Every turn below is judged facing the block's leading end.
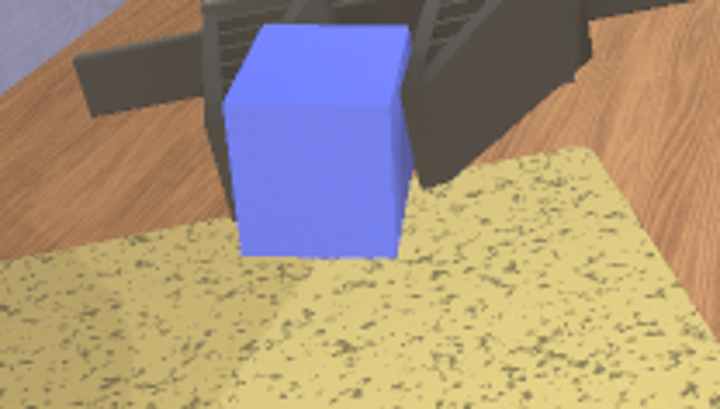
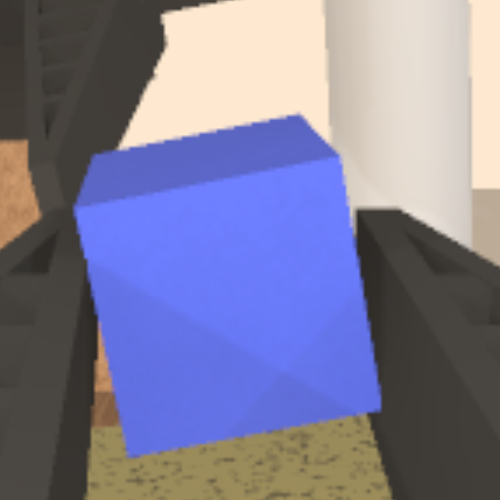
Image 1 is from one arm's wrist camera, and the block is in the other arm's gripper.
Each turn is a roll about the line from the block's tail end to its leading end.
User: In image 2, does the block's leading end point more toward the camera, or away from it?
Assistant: Away

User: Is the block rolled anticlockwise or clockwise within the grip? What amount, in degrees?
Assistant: 11° clockwise

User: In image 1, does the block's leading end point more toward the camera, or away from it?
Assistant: Toward
